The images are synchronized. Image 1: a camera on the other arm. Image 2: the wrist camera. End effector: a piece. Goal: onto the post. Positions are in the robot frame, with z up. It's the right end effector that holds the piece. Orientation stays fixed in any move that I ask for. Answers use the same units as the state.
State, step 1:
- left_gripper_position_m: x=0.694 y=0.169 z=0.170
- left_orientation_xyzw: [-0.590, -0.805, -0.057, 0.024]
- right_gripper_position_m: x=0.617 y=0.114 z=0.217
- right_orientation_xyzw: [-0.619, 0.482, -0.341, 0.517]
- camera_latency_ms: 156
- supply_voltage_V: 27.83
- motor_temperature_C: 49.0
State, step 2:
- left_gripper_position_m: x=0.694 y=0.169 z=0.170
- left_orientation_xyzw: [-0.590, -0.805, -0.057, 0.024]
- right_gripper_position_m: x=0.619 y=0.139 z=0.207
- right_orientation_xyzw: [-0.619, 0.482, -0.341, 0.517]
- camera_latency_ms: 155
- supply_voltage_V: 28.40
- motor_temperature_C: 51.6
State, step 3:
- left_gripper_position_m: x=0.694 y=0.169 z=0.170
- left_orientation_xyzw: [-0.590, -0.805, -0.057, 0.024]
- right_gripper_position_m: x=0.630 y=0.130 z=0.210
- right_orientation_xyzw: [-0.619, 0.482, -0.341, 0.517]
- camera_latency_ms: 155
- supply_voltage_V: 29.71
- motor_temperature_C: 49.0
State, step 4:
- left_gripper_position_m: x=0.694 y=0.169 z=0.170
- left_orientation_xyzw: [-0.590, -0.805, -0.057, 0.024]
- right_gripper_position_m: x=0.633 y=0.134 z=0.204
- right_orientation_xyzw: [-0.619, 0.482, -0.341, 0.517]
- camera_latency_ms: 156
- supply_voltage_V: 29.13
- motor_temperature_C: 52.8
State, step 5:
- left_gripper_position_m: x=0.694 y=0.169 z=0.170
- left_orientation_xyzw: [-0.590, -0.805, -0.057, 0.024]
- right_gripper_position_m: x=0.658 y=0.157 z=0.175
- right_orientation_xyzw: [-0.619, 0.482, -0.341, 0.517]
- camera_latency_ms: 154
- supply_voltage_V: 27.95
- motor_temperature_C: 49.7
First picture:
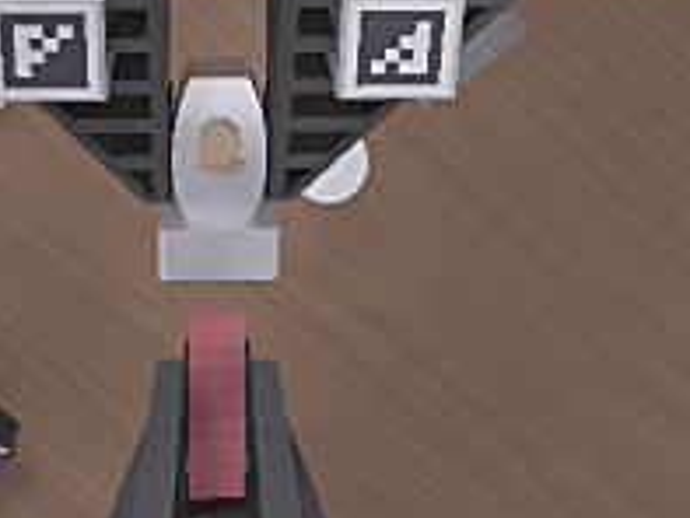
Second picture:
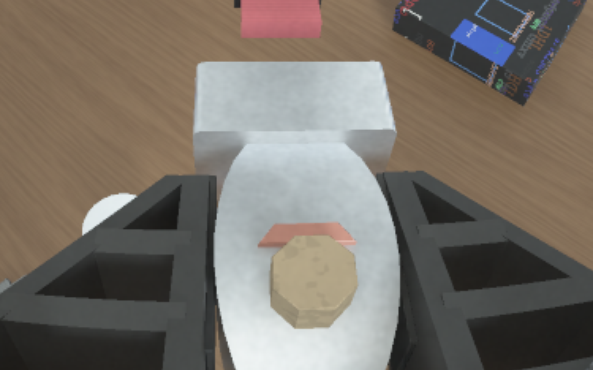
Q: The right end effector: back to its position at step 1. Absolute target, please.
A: x=0.617 y=0.114 z=0.217
